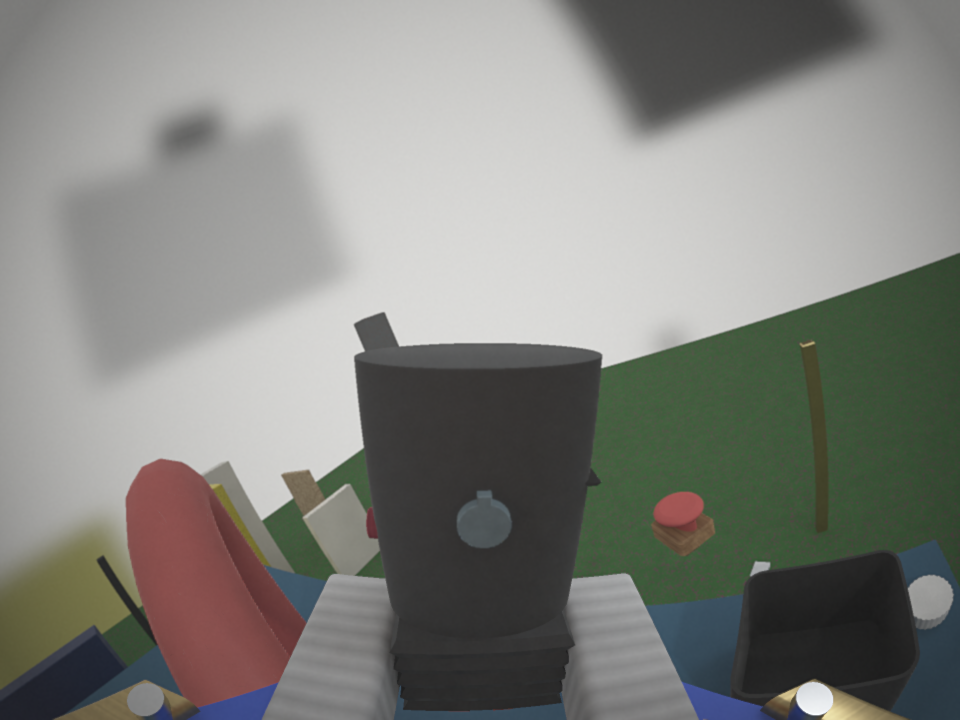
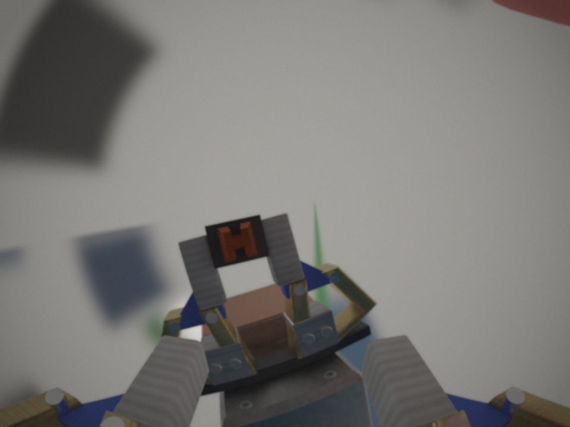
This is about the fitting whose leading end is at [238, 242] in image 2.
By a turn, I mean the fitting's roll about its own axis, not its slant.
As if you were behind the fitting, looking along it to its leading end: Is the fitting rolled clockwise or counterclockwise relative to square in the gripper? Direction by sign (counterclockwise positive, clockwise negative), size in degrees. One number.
3
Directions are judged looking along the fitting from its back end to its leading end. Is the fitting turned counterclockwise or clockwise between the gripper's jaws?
Counterclockwise
